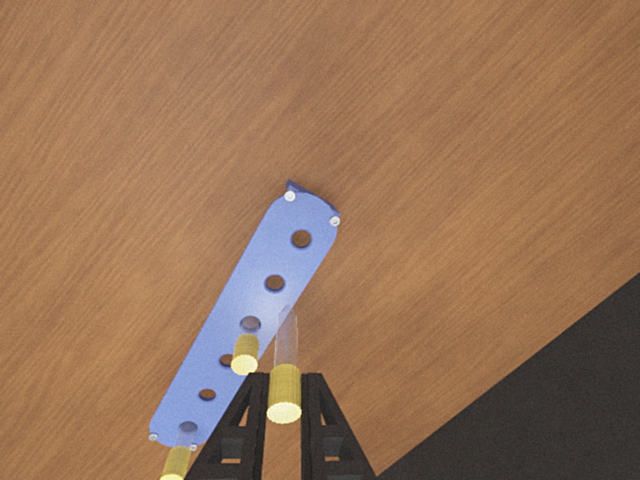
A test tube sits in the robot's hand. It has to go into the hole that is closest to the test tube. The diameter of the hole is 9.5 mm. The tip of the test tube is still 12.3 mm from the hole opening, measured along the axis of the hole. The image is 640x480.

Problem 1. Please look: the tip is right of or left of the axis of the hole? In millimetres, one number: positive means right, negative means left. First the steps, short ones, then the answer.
Tip at [287, 306], hole at [274, 284]
Gap along the axis ≈ 12.3 mm
Pushed straight in, it lands at [287, 293]
Its miss has a component of 12.1 px right
Scale that way ≈ 2.01 px/mm
Offset = 12.1 / 2.01 = 6.0 mm
Answer: 6.0
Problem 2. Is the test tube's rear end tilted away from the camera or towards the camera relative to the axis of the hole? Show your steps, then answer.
Tip at [287, 306]
50 mm back along its center line: [284, 407]
If it were straight, that would be at [291, 393]
The difference has a component of 15.2 px away from the camera
At about 2.34 px/mm, that's 15.2 / 2.34 = 6.5 mm
Its rear end leans asin(6.5 / 50) = 7° that way, so its tip points towards the camera
Answer: Away
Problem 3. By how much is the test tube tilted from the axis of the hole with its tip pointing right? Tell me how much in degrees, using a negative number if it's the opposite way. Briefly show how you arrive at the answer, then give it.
Tip at [287, 306]
50 mm back along its center line: [284, 407]
If it were straight, that would be at [291, 393]
The difference has a component of 7.2 px left
At about 3.15 px/mm, that's 7.2 / 3.15 = 2.3 mm
Its rear end leans asin(2.3 / 50) = 3° that way, so its tip points right
Answer: 3
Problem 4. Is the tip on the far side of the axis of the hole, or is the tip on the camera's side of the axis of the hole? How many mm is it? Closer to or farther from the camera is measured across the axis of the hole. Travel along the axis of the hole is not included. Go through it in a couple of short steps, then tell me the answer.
Tip at [287, 306], hole at [274, 284]
Gap along the axis ≈ 12.3 mm
Pushed straight in, it lands at [287, 293]
Its miss has a component of 9.6 px away from the camera
Scale that way ≈ 1.75 px/mm
Offset = 9.6 / 1.75 = 5.5 mm
Answer: 5.5 mm to the far side
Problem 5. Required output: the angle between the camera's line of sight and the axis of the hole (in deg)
28
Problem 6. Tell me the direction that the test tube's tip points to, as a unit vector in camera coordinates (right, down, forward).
[-0.08, -0.48, 0.87]
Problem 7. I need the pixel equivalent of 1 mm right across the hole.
2.0
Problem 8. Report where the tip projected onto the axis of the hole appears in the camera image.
[274, 296]
